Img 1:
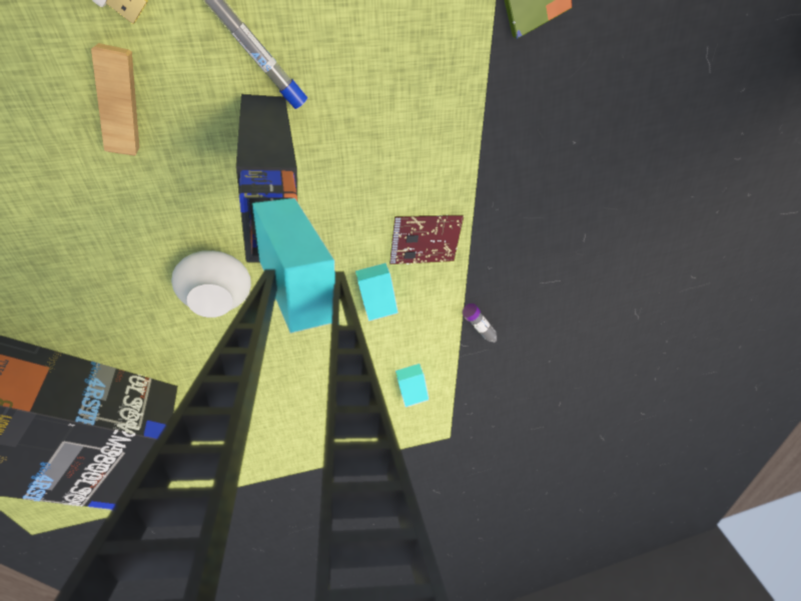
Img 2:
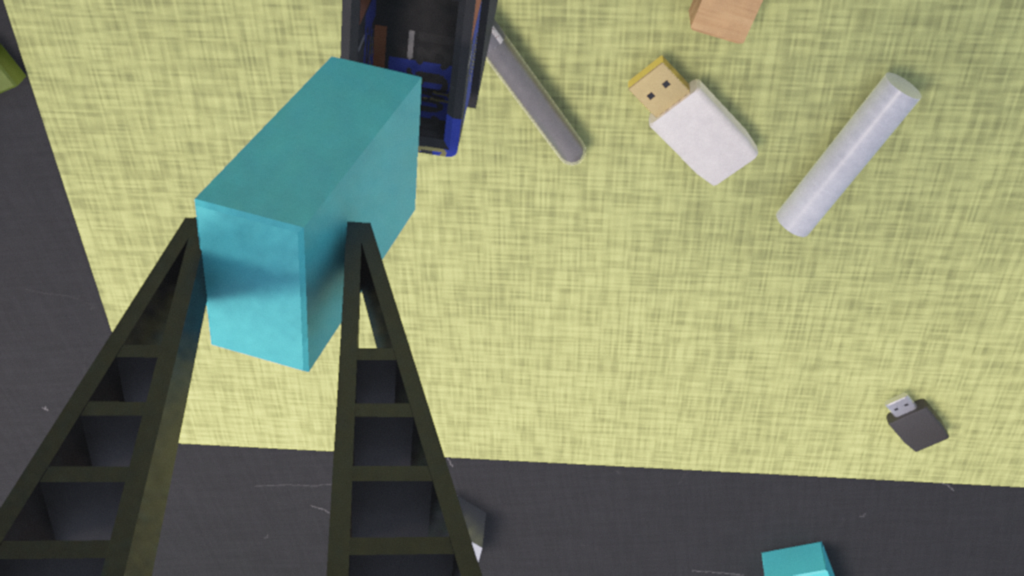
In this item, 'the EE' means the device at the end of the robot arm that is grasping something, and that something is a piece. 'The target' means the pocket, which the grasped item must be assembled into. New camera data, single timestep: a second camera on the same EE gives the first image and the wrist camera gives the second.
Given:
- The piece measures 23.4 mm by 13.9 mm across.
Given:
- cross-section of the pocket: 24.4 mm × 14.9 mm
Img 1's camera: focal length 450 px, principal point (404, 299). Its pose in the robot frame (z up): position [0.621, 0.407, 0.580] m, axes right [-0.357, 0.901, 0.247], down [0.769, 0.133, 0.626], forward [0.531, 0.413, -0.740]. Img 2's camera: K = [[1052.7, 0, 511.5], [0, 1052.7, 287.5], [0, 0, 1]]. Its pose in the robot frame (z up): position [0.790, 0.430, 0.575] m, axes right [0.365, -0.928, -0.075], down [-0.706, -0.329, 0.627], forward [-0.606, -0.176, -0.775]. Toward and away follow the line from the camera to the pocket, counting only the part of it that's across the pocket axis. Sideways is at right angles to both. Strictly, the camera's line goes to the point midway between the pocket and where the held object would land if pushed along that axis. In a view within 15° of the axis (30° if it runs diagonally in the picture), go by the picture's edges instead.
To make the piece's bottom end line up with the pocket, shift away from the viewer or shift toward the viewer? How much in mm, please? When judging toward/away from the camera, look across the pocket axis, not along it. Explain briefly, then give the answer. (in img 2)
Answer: Img 2: tip at (376, 134), pocket at (403, 69)
Img 1: tip at (276, 230), pocket at (270, 229)
Let g be the gap along the axis, d the offset away from img 2's camera, and s the offset to the right in img 2
s ≈ -0.7 mm
In img 2 it looks 10.5 mm out along the axis: 0.49 g + 0.87 d = 10.5
In img 1 it looks 0.4 mm out along the axis: 0.51 g - 0.84 d - 0.18 s = 0.4
Solving: g = 10.6 mm, d = 6.1 mm
Answer: Toward, 6.1 mm
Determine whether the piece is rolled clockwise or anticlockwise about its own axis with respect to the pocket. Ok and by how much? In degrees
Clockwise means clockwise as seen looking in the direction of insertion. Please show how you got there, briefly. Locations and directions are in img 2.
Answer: Across its tip, its midline runs from (337, 124) to (416, 144)
Matched to the pocket, that would run from (337, 123) to (416, 145)
So it's rolled about 2° anticlockwise
Answer: Anticlockwise, 2°
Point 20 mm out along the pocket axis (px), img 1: (272, 259)
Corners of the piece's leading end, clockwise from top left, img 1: (254, 203), (293, 199), (296, 254), (261, 260)
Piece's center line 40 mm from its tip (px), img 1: (311, 298)
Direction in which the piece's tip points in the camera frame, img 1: [-0.44, -0.59, 0.68]
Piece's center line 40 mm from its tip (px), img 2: (253, 290)
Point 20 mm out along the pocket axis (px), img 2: (381, 135)
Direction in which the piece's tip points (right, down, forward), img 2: [0.28, -0.59, 0.75]
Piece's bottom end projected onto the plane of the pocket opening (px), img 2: (388, 100)
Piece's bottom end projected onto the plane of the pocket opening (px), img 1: (275, 215)
